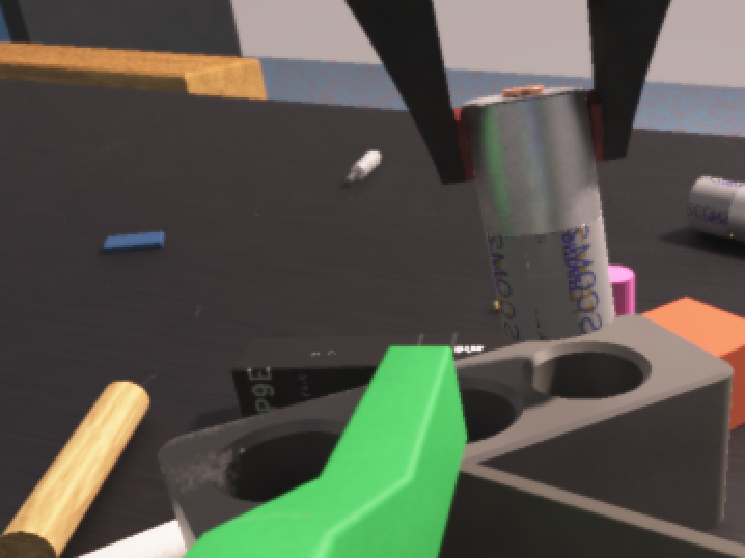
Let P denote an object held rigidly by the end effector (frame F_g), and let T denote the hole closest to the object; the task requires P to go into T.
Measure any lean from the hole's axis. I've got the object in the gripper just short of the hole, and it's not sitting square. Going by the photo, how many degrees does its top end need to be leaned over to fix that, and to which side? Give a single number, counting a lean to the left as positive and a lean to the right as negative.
-6°
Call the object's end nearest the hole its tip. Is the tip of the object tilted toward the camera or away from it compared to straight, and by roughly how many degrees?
Toward the camera, 6°
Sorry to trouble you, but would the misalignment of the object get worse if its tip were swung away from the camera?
No
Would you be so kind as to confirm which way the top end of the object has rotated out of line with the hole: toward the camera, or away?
Away
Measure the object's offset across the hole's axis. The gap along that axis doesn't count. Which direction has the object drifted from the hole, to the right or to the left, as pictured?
It has drifted to the left.
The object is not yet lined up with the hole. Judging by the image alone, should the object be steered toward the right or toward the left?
Toward the right
